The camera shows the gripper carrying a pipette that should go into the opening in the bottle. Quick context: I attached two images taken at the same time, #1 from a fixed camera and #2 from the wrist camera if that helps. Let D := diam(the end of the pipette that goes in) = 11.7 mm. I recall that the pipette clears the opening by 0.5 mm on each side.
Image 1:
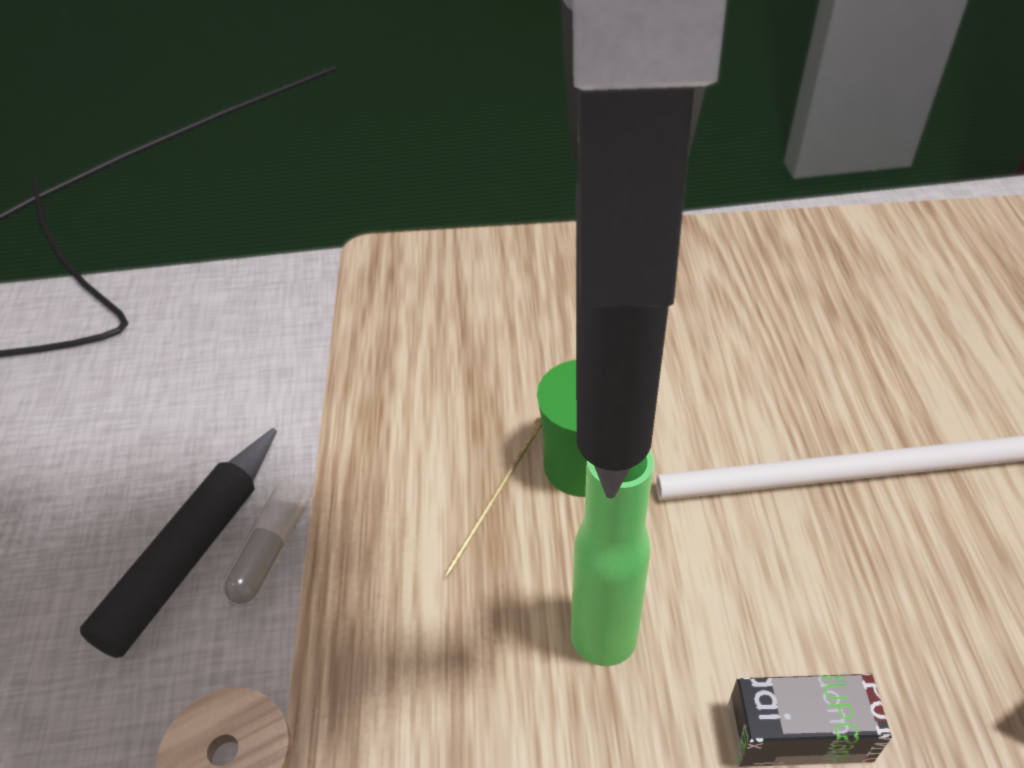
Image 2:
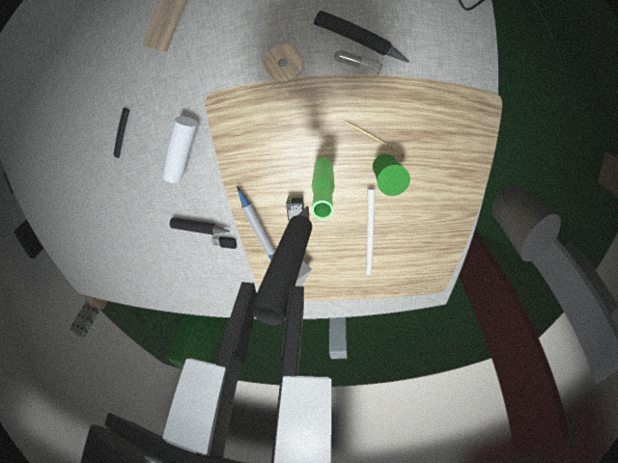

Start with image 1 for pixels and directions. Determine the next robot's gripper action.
Swing the pipette's tail end 7 degrees away from the camera, pivoting on its tip. Shift the pipette 1.6 mm right and 11.0 mm away from the camera. Then slide it straight in.

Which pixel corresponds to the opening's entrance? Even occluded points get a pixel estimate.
[620, 460]

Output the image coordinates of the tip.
[610, 493]

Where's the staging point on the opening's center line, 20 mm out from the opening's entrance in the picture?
[625, 403]

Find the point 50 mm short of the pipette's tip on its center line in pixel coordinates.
[618, 357]

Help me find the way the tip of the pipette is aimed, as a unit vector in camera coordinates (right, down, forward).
[0.06, 0.59, 0.81]

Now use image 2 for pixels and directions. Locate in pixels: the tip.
[307, 207]

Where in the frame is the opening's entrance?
[322, 210]

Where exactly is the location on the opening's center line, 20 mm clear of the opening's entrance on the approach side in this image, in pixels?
[321, 226]

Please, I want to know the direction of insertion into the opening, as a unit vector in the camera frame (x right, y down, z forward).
[0.05, -0.59, 0.80]

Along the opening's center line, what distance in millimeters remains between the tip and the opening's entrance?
1.6 mm

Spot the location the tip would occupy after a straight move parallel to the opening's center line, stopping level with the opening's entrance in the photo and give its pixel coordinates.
[307, 206]

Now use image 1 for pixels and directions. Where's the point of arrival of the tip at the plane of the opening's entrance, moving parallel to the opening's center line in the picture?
[610, 498]

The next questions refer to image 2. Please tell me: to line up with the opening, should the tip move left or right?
right

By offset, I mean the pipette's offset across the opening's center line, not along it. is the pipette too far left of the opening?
yes
